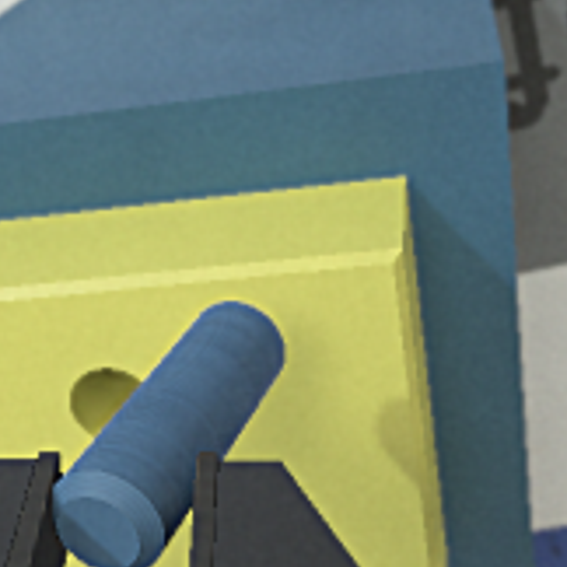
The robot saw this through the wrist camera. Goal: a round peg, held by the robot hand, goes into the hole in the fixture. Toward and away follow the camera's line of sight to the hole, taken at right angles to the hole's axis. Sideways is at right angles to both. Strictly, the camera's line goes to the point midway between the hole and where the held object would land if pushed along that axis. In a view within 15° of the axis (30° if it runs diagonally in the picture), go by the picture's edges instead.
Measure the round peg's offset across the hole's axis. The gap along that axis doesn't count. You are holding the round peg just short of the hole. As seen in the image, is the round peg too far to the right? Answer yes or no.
Yes

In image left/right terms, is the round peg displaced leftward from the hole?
No

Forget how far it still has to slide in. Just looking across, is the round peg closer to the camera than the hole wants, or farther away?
closer

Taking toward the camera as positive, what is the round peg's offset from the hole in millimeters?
25.3 mm

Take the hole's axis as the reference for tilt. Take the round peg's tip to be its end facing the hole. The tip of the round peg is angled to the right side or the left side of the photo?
It is angled to the right side.
